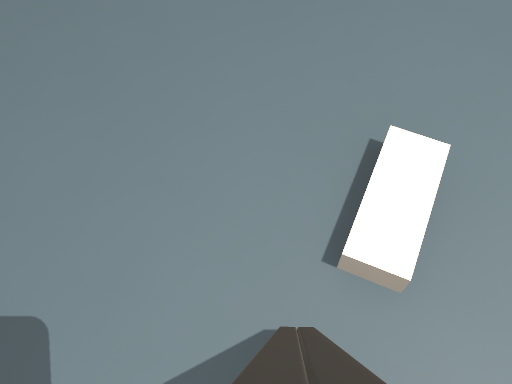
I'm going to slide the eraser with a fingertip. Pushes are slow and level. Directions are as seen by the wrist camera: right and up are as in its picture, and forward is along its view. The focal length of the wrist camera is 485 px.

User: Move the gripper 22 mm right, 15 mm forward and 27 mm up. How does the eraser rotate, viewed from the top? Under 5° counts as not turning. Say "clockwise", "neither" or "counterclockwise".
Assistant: neither
